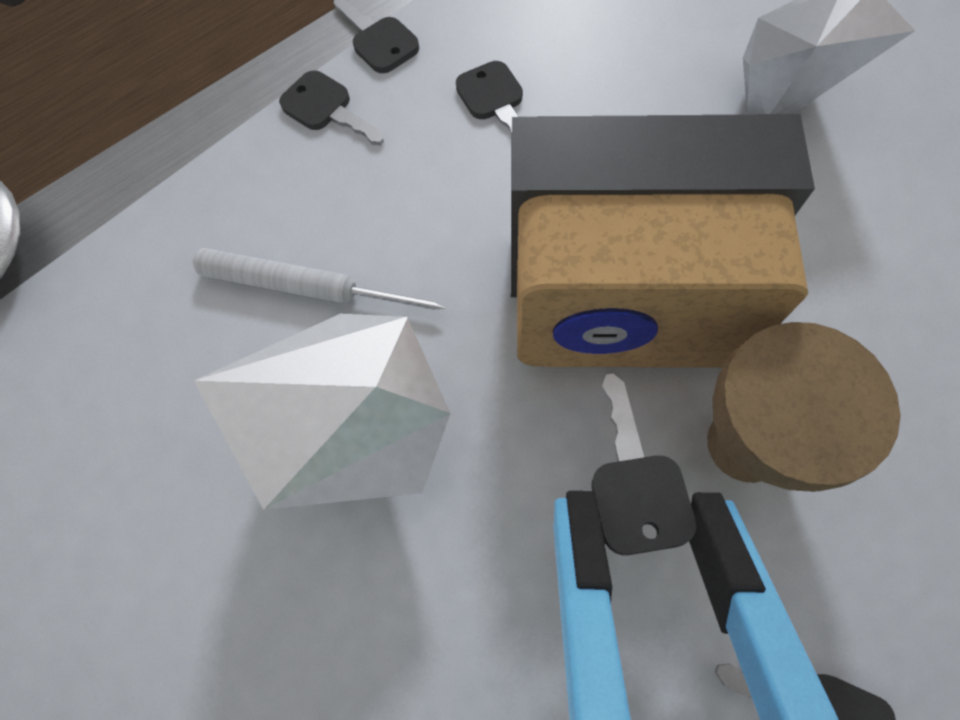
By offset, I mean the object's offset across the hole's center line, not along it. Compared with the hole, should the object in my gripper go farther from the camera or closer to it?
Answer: It should go farther from the camera.
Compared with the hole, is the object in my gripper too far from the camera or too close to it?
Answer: It's too close to the camera.
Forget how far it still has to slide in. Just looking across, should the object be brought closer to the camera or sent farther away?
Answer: farther away
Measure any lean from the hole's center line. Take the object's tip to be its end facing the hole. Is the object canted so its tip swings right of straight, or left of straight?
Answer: Left
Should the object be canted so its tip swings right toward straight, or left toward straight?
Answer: Right
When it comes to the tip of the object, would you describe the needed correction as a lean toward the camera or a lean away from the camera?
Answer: Toward
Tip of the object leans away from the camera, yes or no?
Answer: Yes
